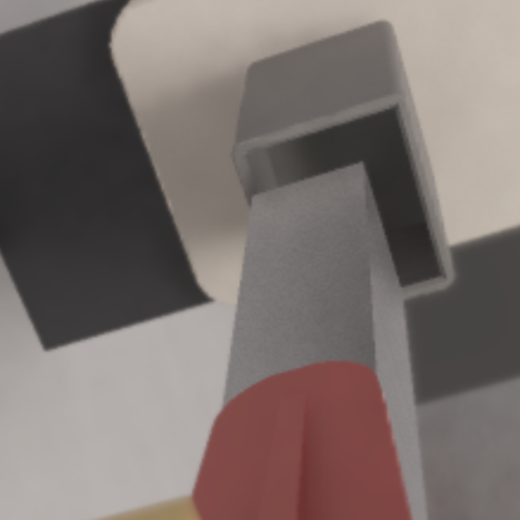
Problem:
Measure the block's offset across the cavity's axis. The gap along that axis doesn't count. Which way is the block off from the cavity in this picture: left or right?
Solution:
left
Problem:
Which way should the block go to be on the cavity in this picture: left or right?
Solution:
right
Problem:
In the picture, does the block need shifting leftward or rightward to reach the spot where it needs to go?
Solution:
It needs shifting rightward.
